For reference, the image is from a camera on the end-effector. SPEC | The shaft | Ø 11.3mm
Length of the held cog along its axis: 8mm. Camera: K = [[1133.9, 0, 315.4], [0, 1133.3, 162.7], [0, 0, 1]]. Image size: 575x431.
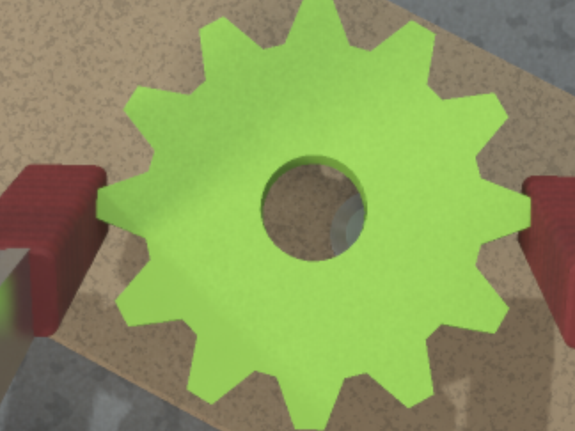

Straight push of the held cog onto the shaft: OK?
Not yet. Swing the held cog's back end 3° toward the bottom of the picture, pivoting on its leading end. Shift the held cog 7.7 mm to the right and 2.4 mm toward the bottom of the picture. Then slide it straight on.
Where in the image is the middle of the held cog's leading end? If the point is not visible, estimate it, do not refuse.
(313, 214)
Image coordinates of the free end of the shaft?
(374, 233)
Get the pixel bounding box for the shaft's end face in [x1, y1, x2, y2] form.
[345, 205, 402, 262]
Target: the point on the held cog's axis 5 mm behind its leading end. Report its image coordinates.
(313, 210)
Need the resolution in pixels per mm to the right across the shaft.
7.8
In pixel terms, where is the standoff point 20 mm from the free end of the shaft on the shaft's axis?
(380, 228)
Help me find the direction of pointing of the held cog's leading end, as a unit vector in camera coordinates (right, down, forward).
[0.00, 0.14, 0.99]
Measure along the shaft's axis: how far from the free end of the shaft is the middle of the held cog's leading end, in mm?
Hard to tell from nearly end-on: roughly 0 to 12 mm. A side view would settle it.
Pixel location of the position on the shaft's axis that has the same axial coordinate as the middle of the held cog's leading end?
(375, 233)
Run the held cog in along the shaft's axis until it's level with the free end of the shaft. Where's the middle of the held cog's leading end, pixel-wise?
(314, 215)
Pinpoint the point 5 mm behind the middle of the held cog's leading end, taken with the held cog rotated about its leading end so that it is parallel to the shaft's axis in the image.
(313, 212)
